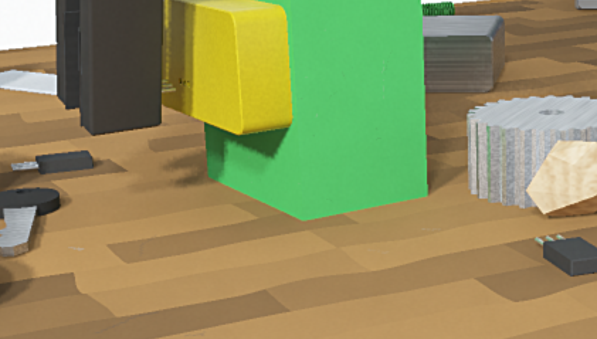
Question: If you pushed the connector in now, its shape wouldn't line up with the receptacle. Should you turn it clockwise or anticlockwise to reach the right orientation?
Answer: Turn it anticlockwise.
